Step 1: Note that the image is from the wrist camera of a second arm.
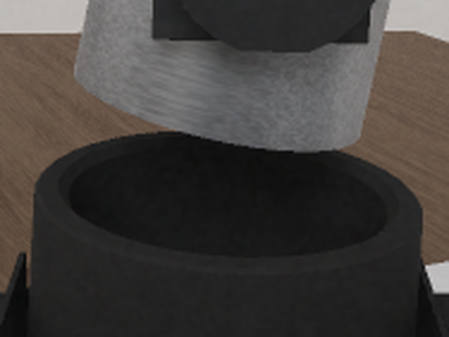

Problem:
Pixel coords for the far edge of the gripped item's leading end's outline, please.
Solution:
(220, 65)
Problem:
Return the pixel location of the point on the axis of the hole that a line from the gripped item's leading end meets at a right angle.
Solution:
(232, 113)
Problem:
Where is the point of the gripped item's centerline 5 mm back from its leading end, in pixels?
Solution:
(227, 51)
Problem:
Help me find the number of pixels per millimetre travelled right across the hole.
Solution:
9.9
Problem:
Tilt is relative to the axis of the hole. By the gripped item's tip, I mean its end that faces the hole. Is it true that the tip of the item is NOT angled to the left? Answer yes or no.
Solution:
no
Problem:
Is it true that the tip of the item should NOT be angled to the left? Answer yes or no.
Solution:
yes
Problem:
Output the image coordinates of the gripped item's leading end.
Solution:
(217, 96)
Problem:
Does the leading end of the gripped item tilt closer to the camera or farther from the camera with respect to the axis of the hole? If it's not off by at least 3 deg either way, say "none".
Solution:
none
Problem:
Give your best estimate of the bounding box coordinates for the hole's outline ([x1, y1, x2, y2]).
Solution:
[69, 137, 388, 252]
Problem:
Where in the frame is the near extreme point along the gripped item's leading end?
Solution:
(213, 139)
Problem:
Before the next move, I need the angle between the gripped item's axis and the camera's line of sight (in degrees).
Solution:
76
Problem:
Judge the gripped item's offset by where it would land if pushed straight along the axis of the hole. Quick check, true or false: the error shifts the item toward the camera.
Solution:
False
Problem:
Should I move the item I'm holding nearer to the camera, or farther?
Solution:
I should move it nearer.
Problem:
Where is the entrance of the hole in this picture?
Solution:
(228, 185)
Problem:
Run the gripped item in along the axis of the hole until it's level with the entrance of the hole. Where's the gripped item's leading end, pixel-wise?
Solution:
(213, 163)
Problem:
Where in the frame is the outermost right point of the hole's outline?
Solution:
(386, 195)
